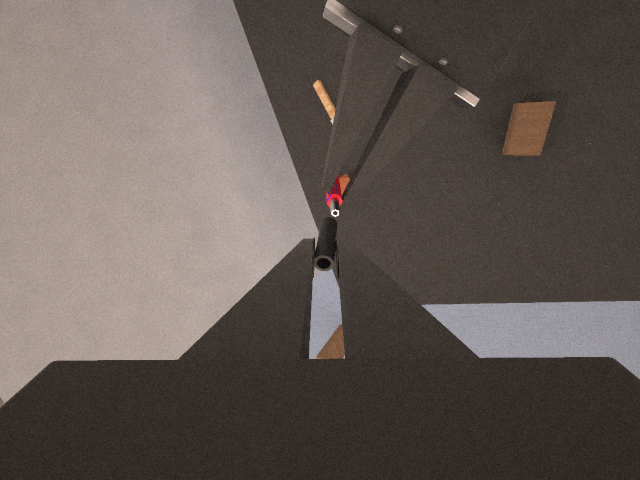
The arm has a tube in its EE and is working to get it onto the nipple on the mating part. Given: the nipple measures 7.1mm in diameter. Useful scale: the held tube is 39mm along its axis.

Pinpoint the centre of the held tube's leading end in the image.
(329, 224)
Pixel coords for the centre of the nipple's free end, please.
(335, 213)
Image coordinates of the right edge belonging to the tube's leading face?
(337, 224)
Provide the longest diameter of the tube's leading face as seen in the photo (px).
17 px
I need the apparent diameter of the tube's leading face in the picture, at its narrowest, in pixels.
14 px
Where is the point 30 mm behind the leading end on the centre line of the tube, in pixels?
(325, 252)
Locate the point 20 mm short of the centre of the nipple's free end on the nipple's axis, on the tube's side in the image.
(336, 228)
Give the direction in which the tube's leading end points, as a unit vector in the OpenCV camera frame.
[0.10, -0.58, 0.81]
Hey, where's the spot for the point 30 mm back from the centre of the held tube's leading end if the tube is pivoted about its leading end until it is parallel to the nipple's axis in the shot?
(330, 252)
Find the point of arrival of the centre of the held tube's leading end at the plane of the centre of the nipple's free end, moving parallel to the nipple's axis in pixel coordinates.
(328, 209)
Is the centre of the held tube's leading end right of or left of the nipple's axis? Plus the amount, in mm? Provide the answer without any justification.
Left, 4.7 mm
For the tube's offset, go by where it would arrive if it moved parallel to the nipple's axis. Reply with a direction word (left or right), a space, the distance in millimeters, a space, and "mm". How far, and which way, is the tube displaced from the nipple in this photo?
left 4.7 mm
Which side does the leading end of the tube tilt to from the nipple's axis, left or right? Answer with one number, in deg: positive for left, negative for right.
-5
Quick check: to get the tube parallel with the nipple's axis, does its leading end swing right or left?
Left
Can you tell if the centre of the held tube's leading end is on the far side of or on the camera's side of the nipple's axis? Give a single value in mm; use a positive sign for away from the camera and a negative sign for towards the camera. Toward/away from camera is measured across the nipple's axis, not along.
-3.6
